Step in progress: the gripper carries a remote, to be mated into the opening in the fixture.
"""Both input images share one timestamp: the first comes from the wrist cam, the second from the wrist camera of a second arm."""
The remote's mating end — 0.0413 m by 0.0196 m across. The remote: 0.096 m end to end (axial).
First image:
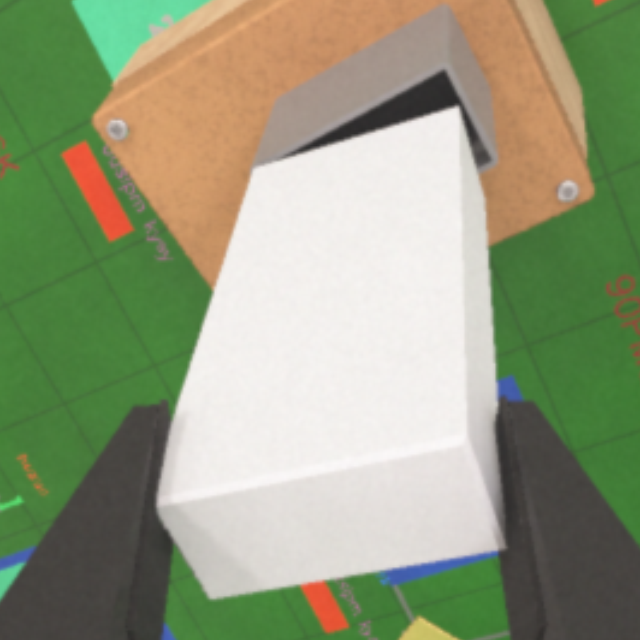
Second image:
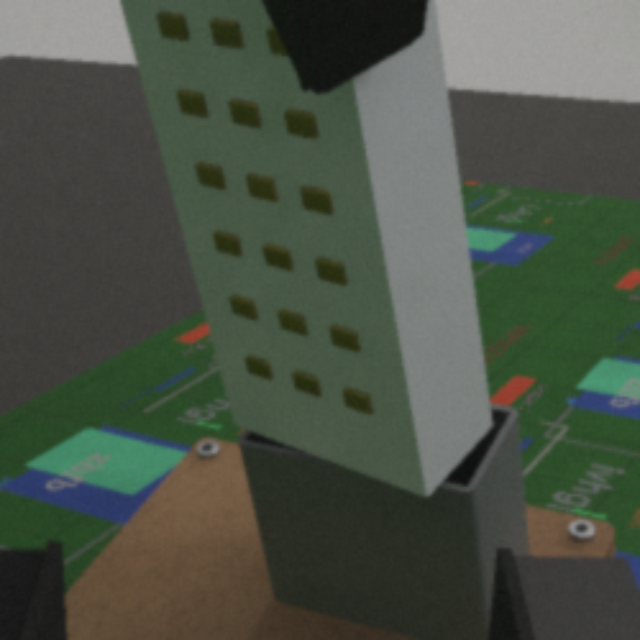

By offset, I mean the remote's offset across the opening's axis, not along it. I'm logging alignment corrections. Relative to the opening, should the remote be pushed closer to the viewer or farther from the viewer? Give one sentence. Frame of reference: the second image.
It should be pushed farther from the viewer.
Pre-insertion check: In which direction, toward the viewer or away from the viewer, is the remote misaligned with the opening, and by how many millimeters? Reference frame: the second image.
Toward the viewer, 1.0 mm
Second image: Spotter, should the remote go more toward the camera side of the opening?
No
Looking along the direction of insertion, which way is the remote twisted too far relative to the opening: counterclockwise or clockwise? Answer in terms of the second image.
clockwise
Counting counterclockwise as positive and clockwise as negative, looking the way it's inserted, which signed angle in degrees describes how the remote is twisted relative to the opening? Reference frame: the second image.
-11°
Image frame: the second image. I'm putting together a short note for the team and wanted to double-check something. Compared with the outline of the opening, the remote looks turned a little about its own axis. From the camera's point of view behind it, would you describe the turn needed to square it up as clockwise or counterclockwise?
Counterclockwise
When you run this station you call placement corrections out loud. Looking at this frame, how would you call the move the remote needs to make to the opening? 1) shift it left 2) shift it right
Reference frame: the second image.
2
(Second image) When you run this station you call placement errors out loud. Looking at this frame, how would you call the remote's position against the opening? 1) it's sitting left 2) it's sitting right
1
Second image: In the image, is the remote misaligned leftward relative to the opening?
Yes
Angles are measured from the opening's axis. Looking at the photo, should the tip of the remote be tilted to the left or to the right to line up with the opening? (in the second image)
To the left.
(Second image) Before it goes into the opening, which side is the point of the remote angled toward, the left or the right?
It's angled toward the right.
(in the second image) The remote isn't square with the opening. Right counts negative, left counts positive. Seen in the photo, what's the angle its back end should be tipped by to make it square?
-2°
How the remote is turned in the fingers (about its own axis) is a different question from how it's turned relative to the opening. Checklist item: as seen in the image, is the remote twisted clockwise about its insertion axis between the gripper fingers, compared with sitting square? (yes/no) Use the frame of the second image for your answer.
No
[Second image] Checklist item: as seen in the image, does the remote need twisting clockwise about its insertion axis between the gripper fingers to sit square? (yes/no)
Yes
